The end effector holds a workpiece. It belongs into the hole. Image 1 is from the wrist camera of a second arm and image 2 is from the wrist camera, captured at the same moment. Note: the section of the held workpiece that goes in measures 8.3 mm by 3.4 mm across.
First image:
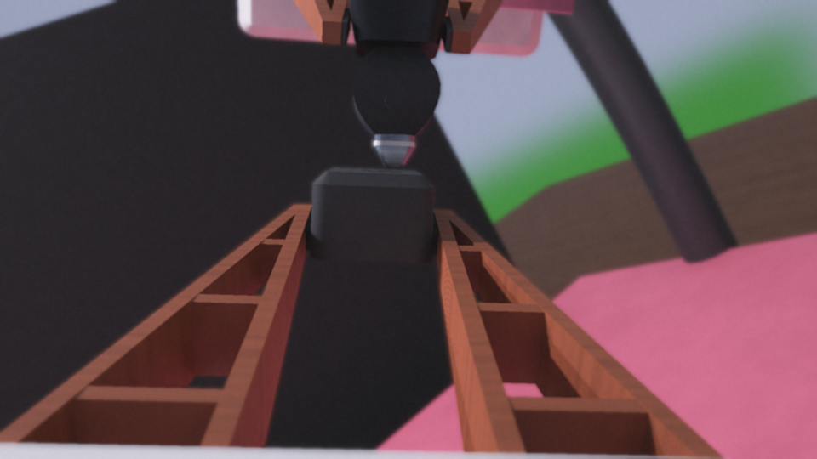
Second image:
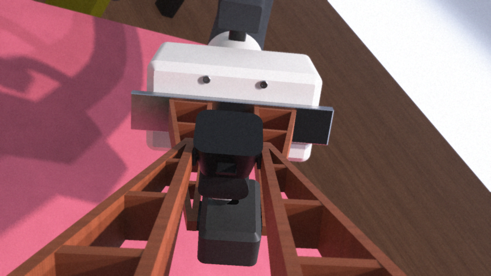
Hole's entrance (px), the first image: (382, 171)
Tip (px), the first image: (393, 167)
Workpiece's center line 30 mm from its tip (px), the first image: (397, 21)
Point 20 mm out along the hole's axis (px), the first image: (385, 70)
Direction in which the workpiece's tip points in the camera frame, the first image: [-0.03, 1.00, -0.03]
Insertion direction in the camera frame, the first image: [-0.04, 0.99, 0.11]
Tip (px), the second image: (221, 203)
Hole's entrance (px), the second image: (227, 200)
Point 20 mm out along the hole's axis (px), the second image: (231, 160)
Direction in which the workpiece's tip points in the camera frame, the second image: [-0.10, 0.69, 0.71]
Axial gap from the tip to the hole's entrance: 1 mm
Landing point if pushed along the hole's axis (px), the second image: (221, 204)
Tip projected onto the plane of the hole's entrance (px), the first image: (393, 171)
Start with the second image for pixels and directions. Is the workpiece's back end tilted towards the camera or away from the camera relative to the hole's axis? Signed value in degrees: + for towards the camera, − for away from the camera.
8.0
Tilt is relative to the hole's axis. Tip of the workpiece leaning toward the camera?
No
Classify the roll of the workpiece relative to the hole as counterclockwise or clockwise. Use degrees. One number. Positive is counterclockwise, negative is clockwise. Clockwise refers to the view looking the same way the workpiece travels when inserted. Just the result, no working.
0.0
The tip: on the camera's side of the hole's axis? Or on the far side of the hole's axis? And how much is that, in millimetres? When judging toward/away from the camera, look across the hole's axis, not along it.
Camera's side, 2 mm
